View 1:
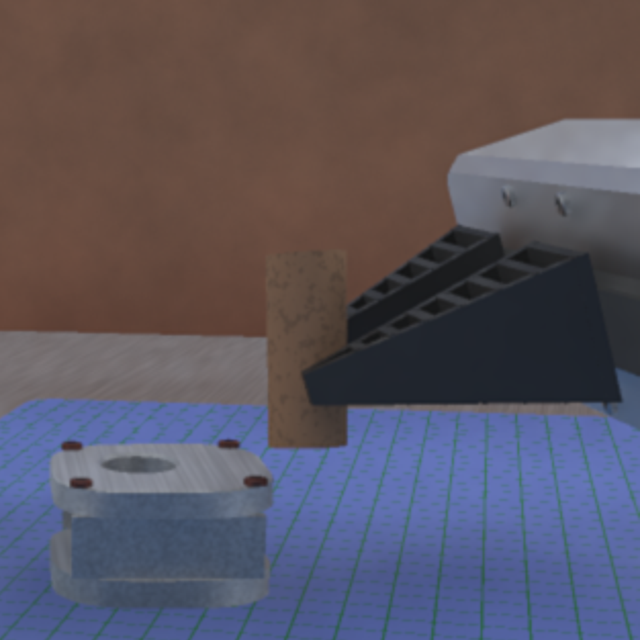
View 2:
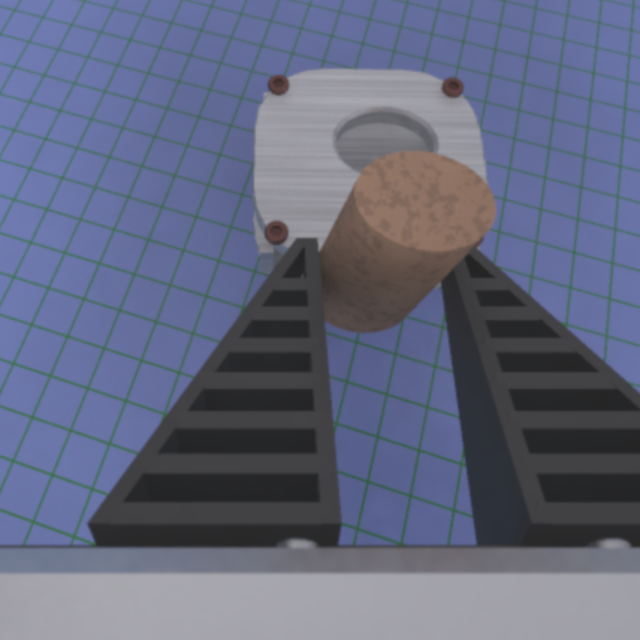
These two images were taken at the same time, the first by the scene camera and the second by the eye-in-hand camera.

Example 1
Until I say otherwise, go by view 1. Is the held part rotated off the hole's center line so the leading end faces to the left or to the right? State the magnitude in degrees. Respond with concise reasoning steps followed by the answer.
Leading end at x=307, y=445
30 mm back along its center line: x=306, y=309
If it were straight, that would be at x=313, y=310
The difference has a component of 7.0 px to the left
At about 4.75 px/mm, that's 7.0 / 4.75 = 1.5 mm
Its back end leans asin(1.5 / 30) = 3° that way, so its leading end points to the right
=> 3° right
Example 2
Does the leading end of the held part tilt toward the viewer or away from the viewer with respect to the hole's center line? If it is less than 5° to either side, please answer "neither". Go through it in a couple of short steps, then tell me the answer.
If it were straight, the held part would be seen about 79° from end-on
It's seen about 86° from end-on
Its back end leans 86 - 79 = 7° away from the viewer, so its leading end points toward the viewer
=> Toward
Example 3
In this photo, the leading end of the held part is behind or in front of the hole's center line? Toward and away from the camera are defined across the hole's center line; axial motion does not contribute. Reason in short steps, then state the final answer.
View 1: leading end at x=307, y=445, hole at x=138, y=462
View 2: leading end at x=359, y=290, hole at x=385, y=141
Let g be the gap along the axis, d the offset away from view 1's camera, and s the offset to the right in view 1
s ≈ 37.1 mm
In view 1 it looks 4.0 mm out along the axis: 0.98 g + 0.2 d - 0.01 s = 4.0
In view 2 it looks 2.9 mm across the axis (right is positive): 0.99 d + 0.15 s = 2.9
Solving: g = 5.0 mm, d = -2.7 mm
=> In front
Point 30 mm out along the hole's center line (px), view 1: x=141, y=332
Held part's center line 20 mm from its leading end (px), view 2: x=386, y=253
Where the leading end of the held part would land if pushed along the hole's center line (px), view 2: x=357, y=298
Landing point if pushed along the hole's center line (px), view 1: x=306, y=467
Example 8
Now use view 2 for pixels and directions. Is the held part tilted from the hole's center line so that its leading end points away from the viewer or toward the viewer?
Toward
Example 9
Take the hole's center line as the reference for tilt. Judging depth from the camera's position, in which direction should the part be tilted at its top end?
Toward the camera's position
